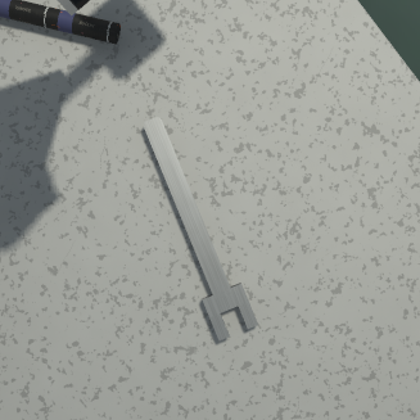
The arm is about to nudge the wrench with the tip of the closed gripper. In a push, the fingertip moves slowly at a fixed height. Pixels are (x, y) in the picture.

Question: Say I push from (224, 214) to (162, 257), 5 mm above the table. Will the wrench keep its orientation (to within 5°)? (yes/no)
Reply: no
